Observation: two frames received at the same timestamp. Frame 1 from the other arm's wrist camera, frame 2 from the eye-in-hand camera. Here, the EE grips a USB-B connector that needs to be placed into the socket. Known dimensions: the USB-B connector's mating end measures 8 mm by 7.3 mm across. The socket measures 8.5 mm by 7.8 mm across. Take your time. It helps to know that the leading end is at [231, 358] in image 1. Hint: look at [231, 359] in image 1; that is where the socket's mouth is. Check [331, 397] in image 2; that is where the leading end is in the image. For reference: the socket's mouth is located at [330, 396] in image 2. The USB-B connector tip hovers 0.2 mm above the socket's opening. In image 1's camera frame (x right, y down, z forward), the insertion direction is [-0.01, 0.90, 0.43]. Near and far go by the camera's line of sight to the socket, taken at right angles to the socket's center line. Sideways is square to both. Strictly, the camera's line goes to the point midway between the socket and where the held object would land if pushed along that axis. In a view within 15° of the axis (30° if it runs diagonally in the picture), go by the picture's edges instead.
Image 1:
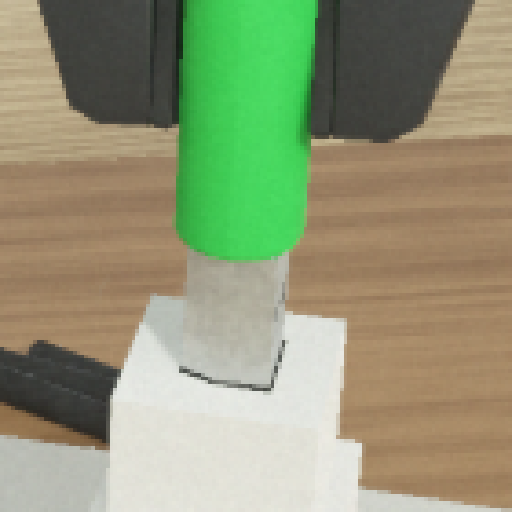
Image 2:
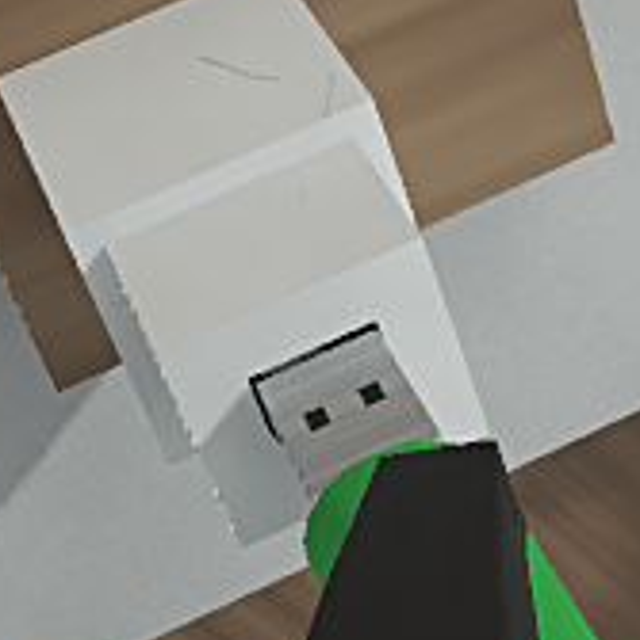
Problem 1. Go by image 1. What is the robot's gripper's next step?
It's lined up and straight, so push it straight in.
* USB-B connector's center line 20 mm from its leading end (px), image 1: [244, 138]
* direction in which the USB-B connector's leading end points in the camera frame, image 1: [-0.01, 0.90, 0.43]
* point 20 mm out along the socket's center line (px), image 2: [444, 596]
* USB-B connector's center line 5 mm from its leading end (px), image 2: [358, 443]
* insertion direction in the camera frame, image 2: [-0.36, -0.49, 0.79]
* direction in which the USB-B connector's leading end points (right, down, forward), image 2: [-0.36, -0.49, 0.79]
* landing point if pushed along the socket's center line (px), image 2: [331, 396]
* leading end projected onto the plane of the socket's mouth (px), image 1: [231, 359]
